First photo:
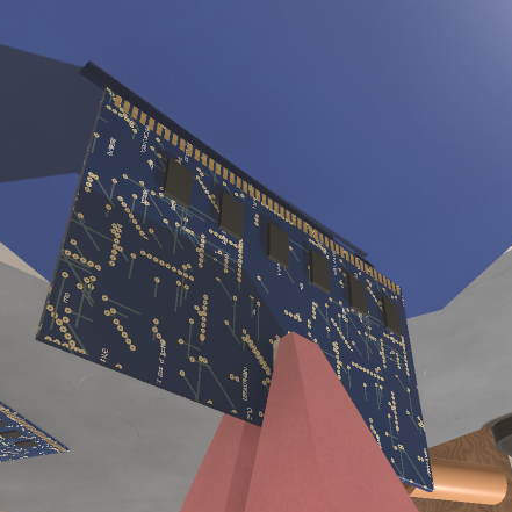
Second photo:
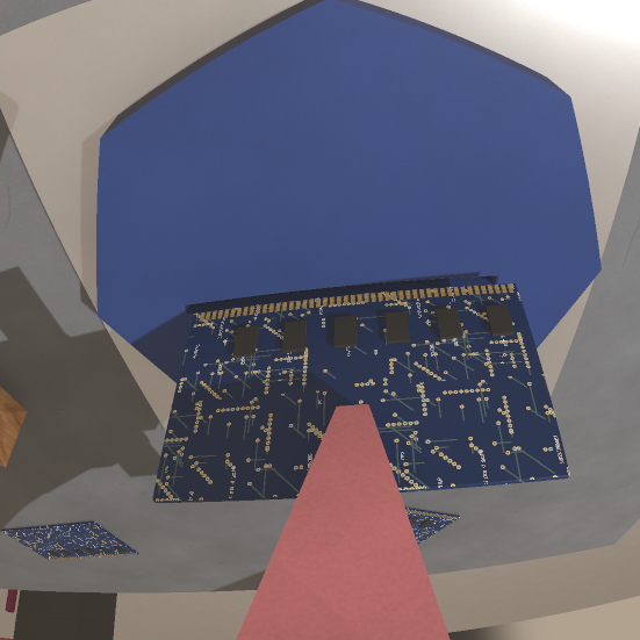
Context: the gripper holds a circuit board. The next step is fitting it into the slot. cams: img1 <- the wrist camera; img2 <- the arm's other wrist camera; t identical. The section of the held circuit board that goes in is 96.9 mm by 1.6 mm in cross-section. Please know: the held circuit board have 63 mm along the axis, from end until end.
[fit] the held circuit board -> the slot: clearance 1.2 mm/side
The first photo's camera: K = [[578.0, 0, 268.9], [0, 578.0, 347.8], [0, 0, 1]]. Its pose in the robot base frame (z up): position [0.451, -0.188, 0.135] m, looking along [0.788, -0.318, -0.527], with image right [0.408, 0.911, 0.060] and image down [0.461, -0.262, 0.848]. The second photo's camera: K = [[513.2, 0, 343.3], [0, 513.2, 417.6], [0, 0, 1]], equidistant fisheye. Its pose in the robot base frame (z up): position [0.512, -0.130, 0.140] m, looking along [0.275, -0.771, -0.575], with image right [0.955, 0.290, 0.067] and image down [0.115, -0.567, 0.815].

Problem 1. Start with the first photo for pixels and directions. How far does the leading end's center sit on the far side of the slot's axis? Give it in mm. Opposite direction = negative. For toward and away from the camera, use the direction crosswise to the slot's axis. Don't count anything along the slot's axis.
-0.7
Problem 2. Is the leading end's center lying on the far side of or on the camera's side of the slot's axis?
camera's side
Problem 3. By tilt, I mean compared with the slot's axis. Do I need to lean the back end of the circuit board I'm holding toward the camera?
No.
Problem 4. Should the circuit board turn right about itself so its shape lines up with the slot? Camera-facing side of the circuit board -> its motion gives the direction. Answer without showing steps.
yes
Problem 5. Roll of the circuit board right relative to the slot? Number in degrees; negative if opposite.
-4
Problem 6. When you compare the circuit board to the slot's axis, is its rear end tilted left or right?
left
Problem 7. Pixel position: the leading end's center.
(278, 206)
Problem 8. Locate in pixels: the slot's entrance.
(255, 189)
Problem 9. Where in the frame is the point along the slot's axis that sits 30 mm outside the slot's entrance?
(261, 280)
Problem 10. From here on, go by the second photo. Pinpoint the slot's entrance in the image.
(340, 292)
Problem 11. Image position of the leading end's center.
(351, 296)
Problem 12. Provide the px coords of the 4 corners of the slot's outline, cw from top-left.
(184, 306), (495, 276), (494, 286), (187, 315)
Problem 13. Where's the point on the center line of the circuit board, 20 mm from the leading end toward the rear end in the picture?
(352, 347)
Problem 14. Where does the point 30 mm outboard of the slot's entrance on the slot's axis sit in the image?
(347, 365)
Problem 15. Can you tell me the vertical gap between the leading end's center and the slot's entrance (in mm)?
7.6
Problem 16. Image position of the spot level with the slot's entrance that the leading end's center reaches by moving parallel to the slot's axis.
(349, 280)
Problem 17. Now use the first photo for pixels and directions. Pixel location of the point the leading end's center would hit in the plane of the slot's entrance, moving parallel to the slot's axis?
(276, 185)
